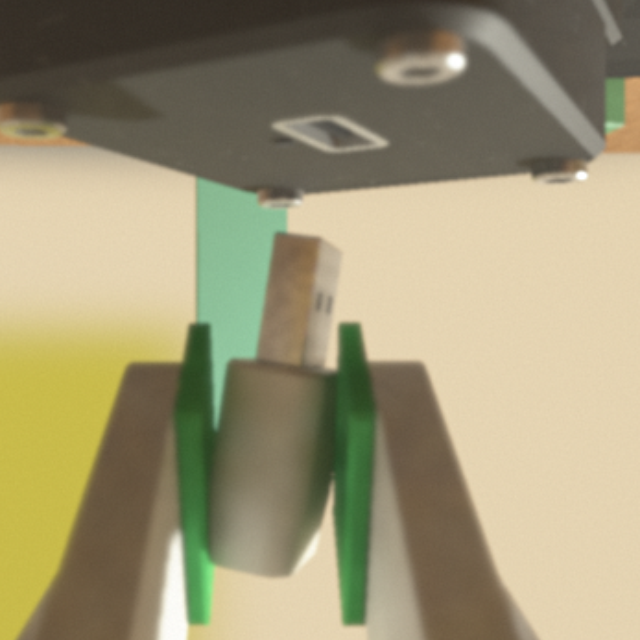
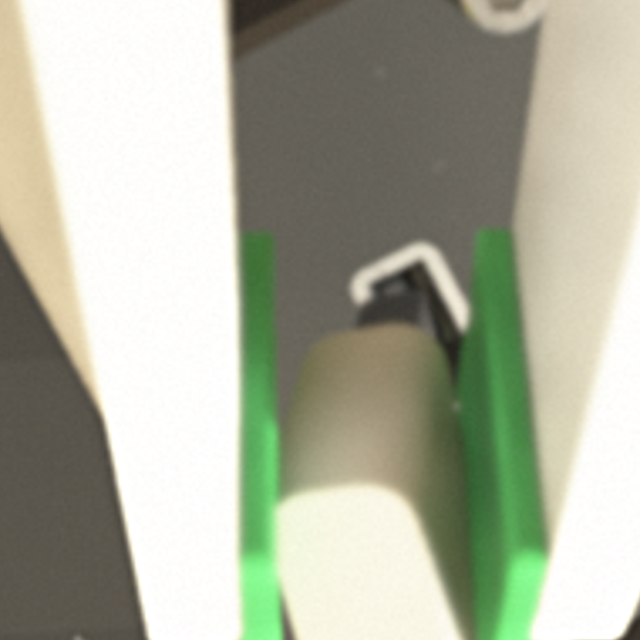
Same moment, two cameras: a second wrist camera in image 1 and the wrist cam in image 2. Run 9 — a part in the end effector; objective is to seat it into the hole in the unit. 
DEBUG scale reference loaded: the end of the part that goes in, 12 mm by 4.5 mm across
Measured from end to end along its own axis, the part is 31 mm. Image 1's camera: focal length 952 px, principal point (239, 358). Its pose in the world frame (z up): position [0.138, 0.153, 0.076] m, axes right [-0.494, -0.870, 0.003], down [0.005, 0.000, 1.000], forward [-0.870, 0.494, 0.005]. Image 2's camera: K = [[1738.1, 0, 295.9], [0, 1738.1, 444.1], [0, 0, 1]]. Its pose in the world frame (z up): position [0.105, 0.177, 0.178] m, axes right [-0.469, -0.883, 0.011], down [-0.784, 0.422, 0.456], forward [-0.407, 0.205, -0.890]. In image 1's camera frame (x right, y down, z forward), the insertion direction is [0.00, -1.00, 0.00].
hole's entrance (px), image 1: (332, 134)
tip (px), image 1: (310, 241)
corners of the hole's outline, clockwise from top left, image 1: (281, 124), (329, 117), (379, 143), (335, 149)
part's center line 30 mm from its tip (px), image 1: (263, 546)
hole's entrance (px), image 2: (429, 336)
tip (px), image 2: (410, 368)
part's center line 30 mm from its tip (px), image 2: (364, 602)
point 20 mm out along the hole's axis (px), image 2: (453, 455)
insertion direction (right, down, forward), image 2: [-0.01, -0.46, 0.89]
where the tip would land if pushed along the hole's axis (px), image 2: (400, 309)
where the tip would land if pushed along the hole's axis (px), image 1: (310, 129)

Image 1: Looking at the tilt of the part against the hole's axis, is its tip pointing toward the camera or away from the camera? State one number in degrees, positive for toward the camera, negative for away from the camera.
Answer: 1

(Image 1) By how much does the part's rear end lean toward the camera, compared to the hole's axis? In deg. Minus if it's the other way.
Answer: -1

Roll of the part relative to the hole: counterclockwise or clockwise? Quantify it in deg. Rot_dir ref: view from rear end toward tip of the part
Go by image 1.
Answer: clockwise, 14°

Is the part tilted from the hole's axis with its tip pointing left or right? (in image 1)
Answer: right

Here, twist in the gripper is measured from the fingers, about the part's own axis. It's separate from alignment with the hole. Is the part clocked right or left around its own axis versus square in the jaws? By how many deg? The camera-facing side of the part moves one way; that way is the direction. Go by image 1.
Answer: left, 14°

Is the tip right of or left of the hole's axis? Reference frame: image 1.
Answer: left

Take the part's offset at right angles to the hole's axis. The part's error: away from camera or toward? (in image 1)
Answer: Toward the camera.

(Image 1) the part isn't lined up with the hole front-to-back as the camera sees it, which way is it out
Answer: forward, toward the camera
